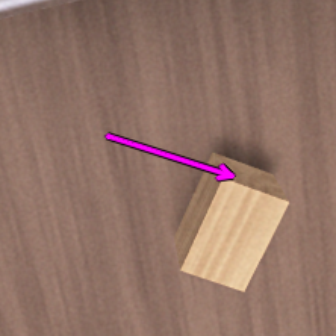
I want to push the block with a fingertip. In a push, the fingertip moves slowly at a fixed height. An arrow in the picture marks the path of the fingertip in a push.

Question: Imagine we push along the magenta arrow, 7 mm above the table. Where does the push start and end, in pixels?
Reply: From [108, 136] to [231, 175]

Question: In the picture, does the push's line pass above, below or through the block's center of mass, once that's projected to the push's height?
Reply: Above it

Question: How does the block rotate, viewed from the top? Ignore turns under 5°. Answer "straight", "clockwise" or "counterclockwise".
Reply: clockwise
